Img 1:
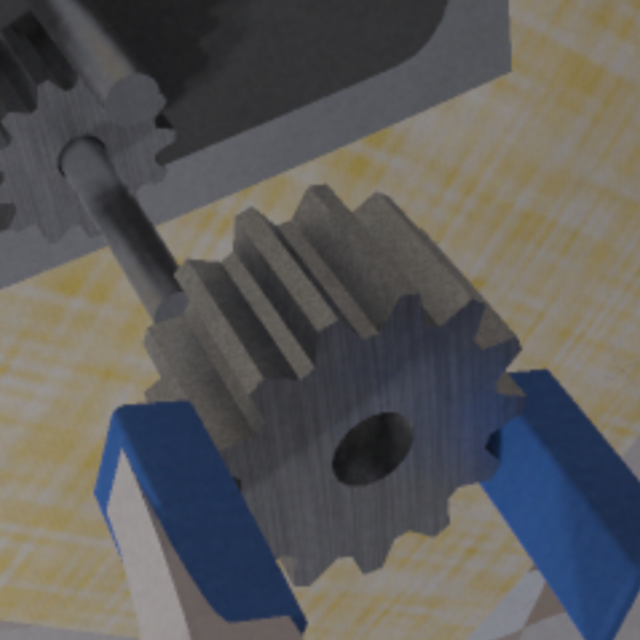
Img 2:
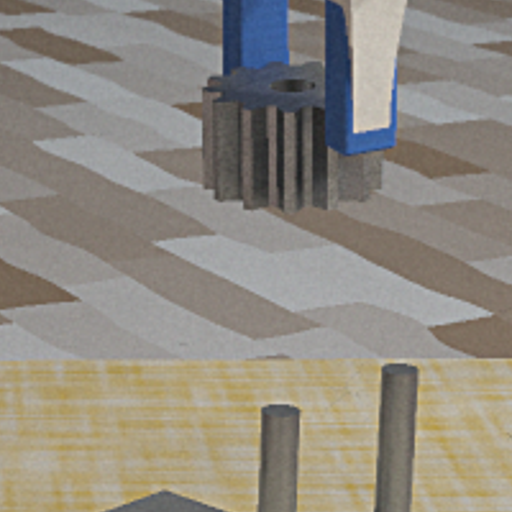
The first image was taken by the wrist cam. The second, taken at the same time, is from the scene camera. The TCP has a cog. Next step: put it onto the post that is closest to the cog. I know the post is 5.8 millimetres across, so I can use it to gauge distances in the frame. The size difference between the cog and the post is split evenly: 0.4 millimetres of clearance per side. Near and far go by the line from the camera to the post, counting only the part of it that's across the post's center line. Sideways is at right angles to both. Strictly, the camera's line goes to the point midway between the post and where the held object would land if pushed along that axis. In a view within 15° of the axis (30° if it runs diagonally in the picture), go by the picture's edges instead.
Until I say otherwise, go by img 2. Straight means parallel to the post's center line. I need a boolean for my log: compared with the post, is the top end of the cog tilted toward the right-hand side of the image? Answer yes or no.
no
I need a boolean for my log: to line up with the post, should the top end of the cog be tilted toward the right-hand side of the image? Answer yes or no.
yes
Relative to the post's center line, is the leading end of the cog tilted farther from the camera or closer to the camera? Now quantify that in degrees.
farther, 4.6°
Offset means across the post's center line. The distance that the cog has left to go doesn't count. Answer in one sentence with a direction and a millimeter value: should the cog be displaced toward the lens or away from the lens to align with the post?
It should be displaced 1.0 mm toward the lens.
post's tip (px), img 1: [132, 100]
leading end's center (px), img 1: [293, 331]
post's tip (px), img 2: [280, 410]
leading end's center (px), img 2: [292, 183]
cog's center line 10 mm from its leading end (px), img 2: [292, 118]
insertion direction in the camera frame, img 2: [0.00, 0.95, 0.30]
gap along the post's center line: 34.6 mm
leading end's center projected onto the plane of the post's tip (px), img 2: [284, 408]
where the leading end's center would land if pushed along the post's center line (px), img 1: [136, 108]
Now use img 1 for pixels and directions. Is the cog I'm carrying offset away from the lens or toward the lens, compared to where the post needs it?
It's offset away from the lens.
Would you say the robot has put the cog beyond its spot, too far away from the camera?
Yes
